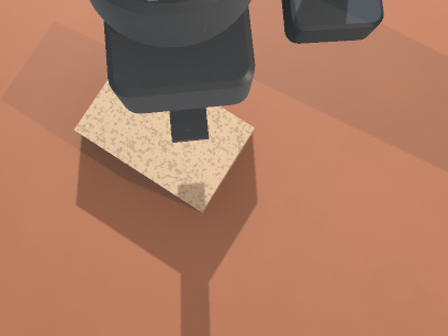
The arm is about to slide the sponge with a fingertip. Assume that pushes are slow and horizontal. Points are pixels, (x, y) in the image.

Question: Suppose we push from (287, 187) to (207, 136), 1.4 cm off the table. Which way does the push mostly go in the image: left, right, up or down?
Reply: left

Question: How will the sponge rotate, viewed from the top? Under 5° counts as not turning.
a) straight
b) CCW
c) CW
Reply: b
